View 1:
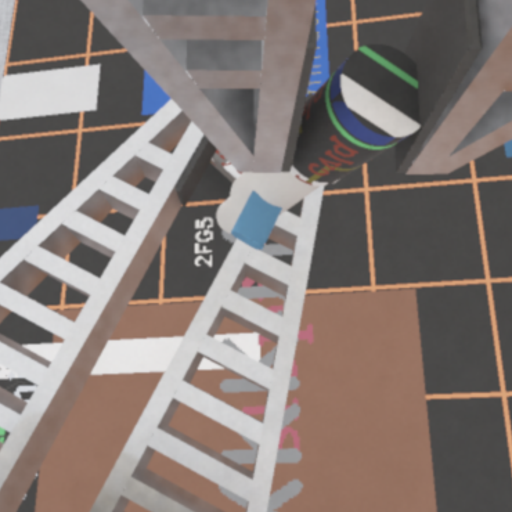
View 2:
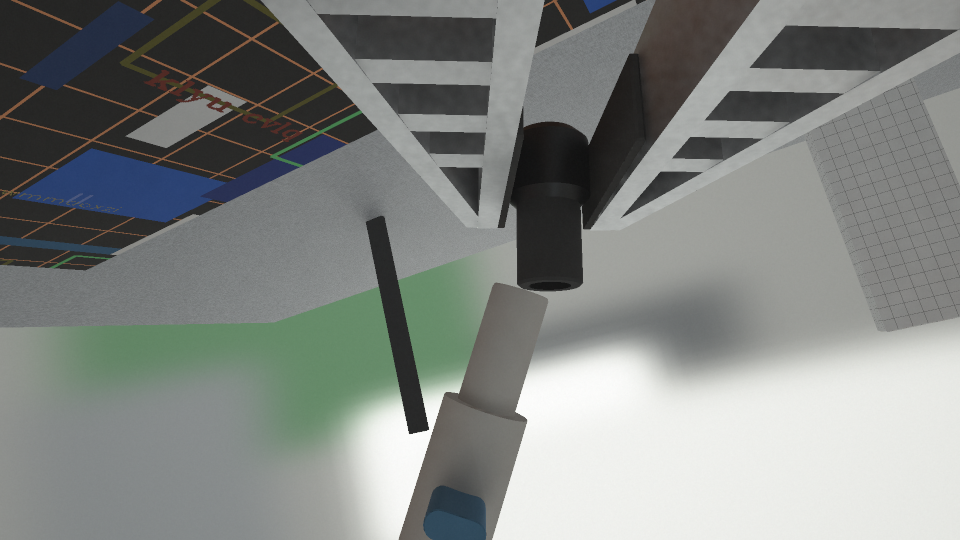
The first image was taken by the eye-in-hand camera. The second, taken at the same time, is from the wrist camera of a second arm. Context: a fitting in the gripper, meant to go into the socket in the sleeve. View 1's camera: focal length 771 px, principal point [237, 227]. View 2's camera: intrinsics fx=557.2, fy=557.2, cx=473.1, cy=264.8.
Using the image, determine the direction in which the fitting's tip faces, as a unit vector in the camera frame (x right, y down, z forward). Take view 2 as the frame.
[0.30, -0.95, 0.10]

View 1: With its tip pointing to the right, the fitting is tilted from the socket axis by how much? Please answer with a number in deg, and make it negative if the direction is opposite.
-18

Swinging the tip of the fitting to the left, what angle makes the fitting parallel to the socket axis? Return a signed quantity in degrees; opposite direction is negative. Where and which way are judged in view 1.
-18

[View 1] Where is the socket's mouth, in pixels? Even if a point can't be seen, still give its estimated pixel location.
[271, 72]

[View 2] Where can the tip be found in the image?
[521, 291]

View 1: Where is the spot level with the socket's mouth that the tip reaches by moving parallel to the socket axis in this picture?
[232, 228]

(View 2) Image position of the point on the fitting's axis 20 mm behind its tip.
[457, 500]

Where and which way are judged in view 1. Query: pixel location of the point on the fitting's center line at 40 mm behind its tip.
[345, 123]

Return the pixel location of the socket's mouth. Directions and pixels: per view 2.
[549, 285]

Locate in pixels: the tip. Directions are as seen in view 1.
[232, 217]

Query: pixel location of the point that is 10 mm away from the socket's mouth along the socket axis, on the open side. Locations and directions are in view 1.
[274, 43]

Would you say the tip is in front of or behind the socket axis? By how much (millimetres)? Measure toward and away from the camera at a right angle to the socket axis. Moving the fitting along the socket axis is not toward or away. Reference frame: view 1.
In front, 29.2 mm

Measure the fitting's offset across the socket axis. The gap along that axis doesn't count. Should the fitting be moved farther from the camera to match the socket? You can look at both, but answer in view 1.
Yes

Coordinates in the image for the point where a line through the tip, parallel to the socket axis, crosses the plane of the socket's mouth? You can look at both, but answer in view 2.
[520, 228]

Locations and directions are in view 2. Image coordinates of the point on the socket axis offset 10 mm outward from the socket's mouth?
[551, 354]
